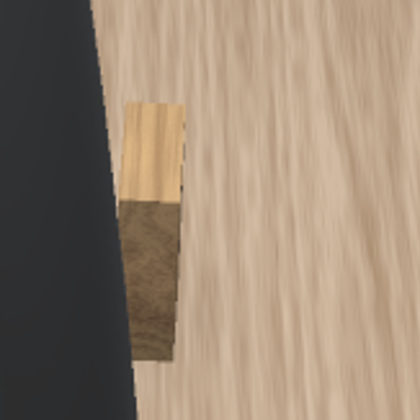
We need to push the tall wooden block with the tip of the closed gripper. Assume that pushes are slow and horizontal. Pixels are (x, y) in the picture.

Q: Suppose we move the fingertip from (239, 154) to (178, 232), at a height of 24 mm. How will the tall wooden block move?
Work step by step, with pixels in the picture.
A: In the picture, it goes mostly down.
The center of mass is at (150, 234). Projected to the push's height, it's at (149, 268).
The push's line passes through the center of mass.
Pushing down, through the center of mass, slides it with almost no turn.
Answer: It slides along with almost no turn.
